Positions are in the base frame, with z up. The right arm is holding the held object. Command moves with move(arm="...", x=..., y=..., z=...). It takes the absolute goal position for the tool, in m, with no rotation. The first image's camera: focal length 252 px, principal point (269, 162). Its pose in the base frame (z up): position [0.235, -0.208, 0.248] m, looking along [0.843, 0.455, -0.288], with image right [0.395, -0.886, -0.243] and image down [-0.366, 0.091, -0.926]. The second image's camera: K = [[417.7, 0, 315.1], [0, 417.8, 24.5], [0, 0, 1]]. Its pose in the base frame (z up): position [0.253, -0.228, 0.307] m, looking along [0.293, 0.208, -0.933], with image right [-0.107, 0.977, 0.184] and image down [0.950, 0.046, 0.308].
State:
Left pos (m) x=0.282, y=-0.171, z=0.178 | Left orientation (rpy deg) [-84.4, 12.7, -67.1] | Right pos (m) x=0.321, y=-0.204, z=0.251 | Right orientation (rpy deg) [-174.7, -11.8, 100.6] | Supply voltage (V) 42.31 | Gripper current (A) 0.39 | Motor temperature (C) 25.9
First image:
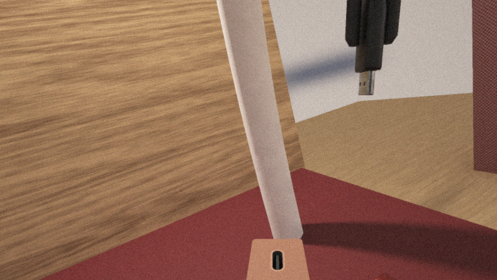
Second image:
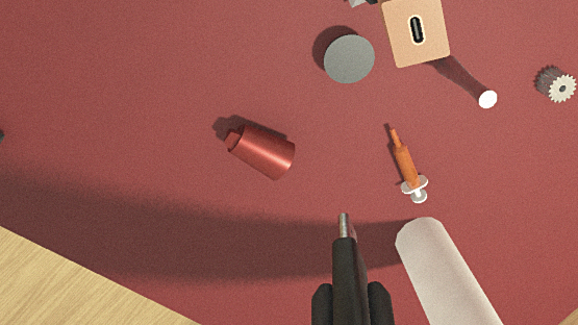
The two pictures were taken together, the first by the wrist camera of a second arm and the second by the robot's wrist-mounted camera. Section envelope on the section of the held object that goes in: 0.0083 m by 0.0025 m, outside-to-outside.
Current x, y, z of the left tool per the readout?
x=0.282, y=-0.171, z=0.178
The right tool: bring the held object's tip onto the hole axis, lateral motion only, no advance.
move(arm="right", x=0.293, y=-0.186, z=0.258)
